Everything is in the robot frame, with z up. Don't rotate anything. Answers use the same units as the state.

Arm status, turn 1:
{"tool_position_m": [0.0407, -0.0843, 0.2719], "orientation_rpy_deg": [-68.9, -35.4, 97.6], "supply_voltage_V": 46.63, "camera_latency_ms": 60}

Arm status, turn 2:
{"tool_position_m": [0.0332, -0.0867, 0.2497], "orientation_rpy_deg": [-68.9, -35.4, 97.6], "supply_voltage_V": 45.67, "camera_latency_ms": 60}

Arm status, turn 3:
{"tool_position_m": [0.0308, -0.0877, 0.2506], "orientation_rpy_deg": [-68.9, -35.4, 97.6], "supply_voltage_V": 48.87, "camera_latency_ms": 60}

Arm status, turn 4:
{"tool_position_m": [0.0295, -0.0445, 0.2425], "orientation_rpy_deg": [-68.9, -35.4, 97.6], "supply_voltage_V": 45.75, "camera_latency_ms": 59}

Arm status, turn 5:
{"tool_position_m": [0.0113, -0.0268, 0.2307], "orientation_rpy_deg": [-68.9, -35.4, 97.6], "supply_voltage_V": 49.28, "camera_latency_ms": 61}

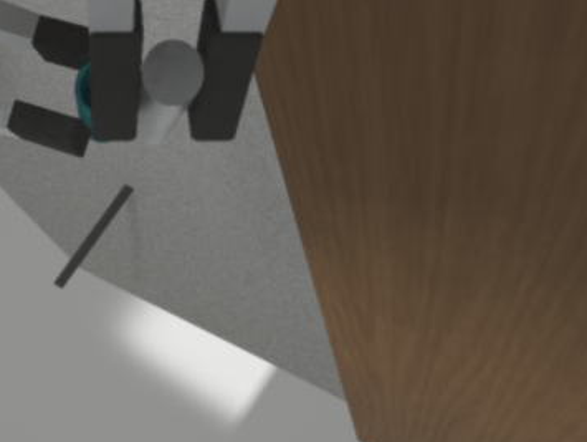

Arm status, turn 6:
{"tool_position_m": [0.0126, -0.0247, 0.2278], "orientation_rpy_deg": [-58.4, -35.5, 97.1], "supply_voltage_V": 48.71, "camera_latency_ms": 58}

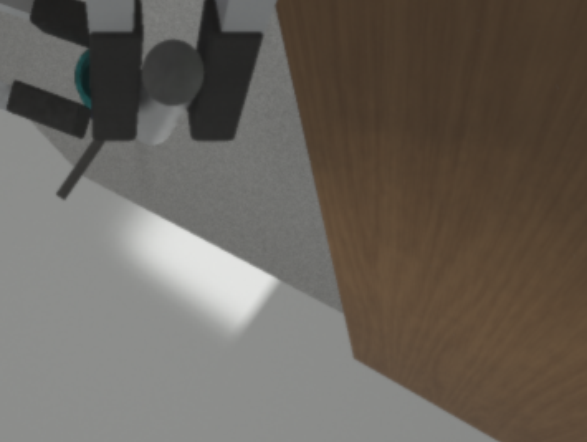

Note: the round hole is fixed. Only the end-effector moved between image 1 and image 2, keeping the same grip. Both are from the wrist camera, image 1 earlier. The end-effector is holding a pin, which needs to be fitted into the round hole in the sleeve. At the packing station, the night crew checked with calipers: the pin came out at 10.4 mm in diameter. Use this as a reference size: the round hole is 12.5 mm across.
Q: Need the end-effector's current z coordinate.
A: 0.2278 m
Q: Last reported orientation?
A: [-58.4, -35.5, 97.1]
